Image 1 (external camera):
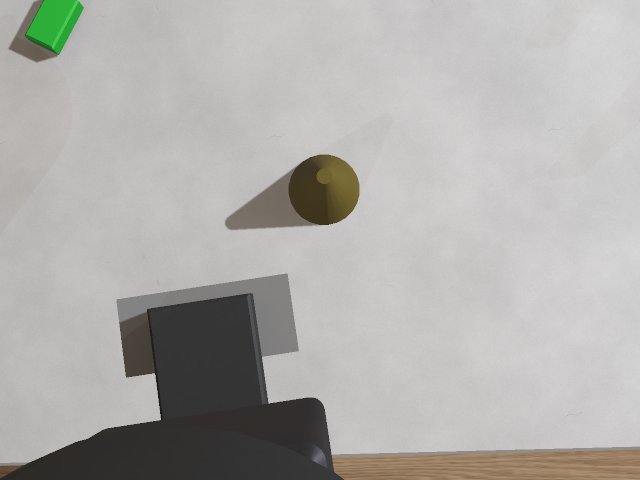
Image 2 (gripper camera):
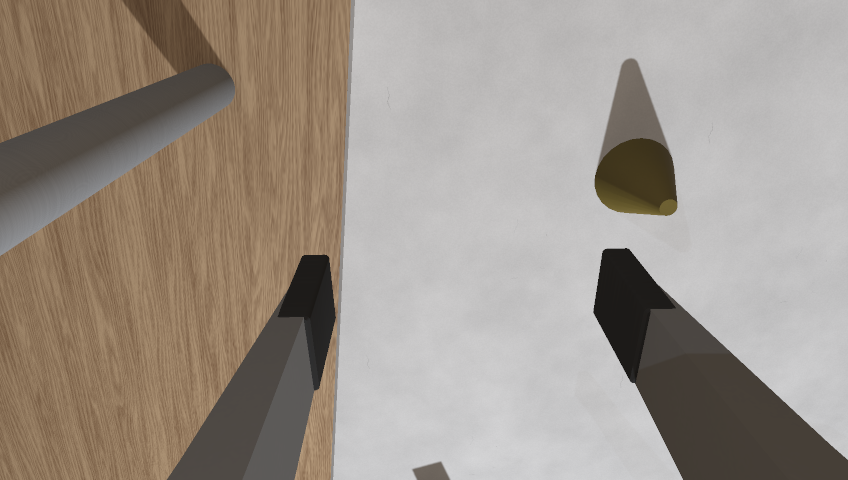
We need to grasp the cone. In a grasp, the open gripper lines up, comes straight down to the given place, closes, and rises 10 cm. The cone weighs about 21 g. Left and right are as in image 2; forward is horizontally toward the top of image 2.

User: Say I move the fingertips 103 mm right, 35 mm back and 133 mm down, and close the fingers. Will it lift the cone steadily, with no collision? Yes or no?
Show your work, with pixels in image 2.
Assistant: Open fingertips: (587, 204) and (711, 201)
Their height above the table: 25 mm
Way in: clear.
The fingers overlap it by 17 mm from their tips.
Width at the pads: 20 mm
Once gripped, the pads press on it about 20° from head-on.
Weight: about 21 g
Center of mass: (643, 185), 3 mm horizontally from the middle of where it's gripped
The pads can hold that.
Answer: Yes

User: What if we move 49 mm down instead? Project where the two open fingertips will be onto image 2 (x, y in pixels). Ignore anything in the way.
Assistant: (355, 205) and (548, 201)

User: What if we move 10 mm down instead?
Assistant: (338, 265) and (584, 260)

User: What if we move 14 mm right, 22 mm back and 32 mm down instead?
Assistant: (398, 292) and (598, 288)

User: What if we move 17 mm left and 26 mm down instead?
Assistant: (285, 237) and (507, 233)

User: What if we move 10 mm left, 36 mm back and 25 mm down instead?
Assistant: (321, 345) and (521, 341)

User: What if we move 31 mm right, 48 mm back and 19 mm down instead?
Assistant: (455, 387) and (654, 383)

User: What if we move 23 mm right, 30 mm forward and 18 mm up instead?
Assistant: (438, 192) and (789, 185)

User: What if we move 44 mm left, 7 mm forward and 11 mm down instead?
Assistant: (155, 242) and (407, 236)
